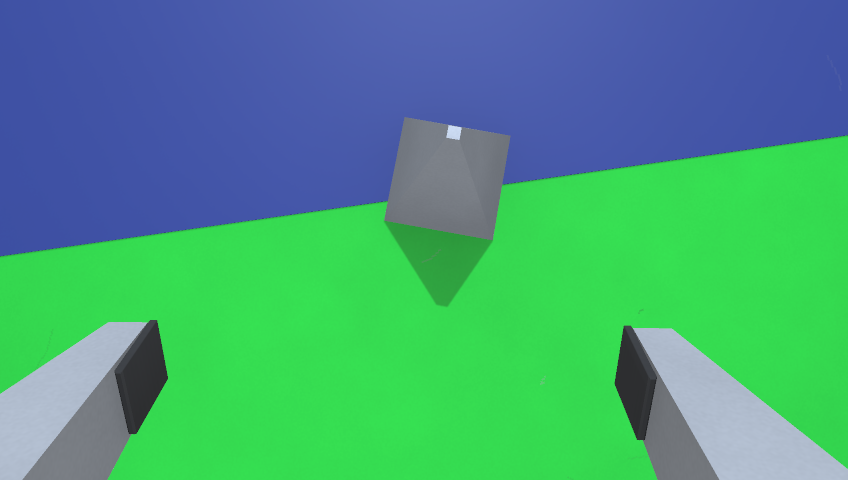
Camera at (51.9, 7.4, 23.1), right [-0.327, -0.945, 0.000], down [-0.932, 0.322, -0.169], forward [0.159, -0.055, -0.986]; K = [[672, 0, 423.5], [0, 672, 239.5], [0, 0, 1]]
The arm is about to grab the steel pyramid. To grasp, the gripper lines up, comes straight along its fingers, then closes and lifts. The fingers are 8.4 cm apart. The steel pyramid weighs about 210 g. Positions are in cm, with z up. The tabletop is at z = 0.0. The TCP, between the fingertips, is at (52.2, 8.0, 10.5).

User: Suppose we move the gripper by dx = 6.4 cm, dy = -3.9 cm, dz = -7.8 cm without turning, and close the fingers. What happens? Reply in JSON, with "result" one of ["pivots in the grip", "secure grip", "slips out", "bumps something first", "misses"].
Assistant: {"result": "secure grip"}

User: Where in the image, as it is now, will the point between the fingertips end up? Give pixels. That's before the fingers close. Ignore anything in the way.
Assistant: (454, 119)

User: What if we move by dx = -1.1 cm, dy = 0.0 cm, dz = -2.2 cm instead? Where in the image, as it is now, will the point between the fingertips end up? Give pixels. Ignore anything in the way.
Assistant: (412, 401)

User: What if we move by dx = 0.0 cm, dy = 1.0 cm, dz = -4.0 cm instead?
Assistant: (358, 366)
